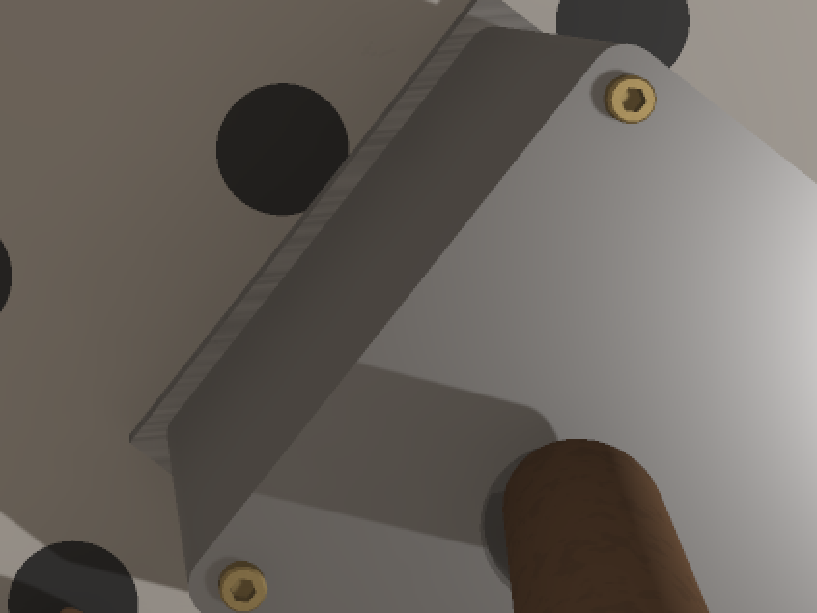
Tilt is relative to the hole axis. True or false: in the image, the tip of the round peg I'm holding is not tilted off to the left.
True
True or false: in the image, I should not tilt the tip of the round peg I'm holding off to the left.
False
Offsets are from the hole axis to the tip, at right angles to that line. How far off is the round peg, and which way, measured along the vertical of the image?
3.5 mm toward the top
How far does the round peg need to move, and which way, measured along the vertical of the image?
3.5 mm toward the bottom
